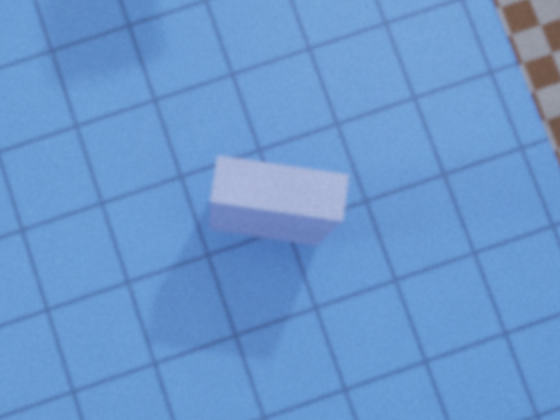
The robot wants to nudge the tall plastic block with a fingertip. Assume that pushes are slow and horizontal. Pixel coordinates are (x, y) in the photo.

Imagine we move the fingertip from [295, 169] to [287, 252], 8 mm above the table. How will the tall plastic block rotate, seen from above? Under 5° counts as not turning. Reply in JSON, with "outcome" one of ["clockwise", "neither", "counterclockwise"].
{"outcome": "clockwise"}
